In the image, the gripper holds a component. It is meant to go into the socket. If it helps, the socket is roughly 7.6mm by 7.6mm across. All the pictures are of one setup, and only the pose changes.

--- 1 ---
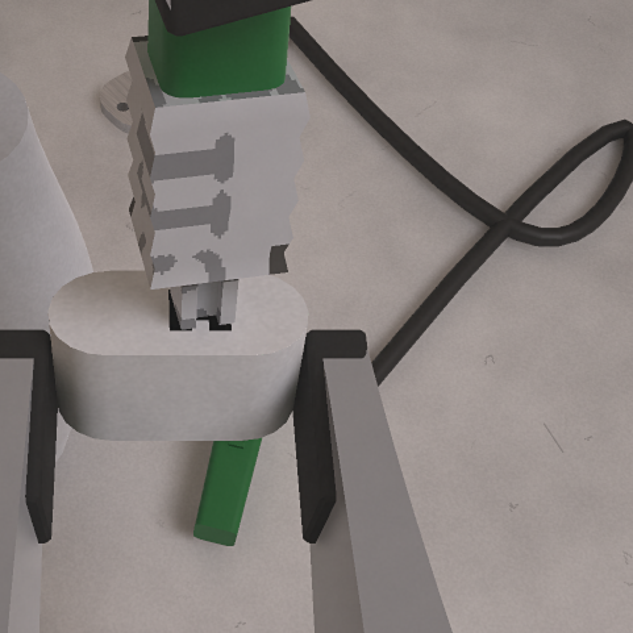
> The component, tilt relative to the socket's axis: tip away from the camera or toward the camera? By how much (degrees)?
0.8 deg away
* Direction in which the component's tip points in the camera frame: [0.01, 0.66, 0.75]

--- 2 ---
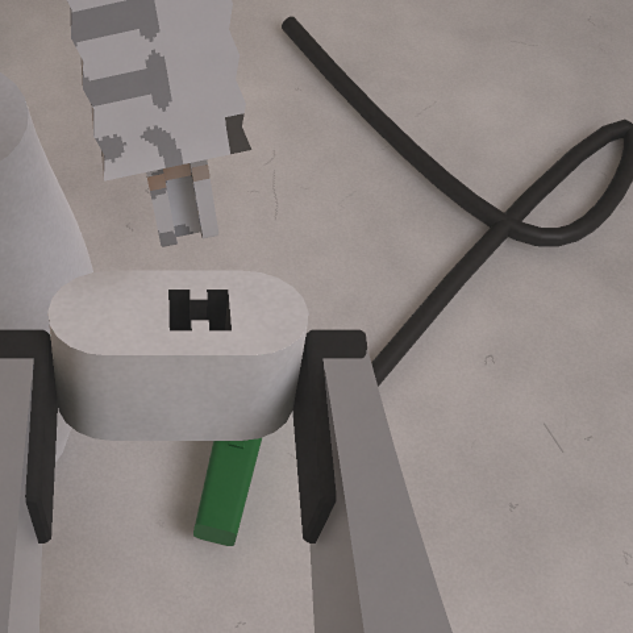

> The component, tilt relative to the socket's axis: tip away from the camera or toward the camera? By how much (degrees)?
10.9 deg toward
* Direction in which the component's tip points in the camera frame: [0.19, 0.79, 0.58]
